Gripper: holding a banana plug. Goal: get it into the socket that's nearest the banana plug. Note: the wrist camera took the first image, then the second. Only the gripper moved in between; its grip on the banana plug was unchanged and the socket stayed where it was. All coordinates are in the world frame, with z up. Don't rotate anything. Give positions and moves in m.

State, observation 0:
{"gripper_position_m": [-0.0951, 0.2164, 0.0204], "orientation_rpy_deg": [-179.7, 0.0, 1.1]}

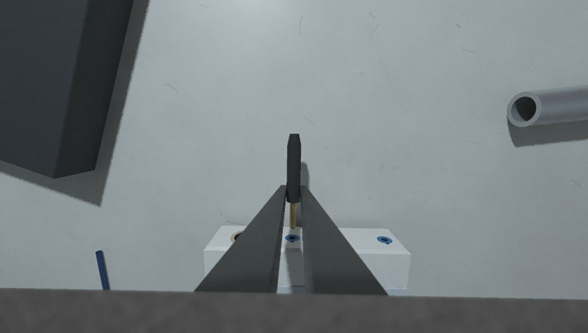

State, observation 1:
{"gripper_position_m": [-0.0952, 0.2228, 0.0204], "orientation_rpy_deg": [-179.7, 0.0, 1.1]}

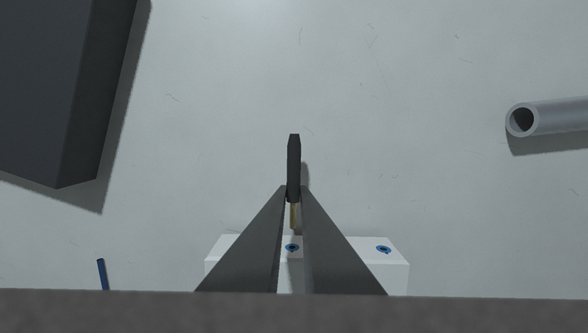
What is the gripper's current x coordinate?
-0.0952

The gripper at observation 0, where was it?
[-0.0951, 0.2164, 0.0204]
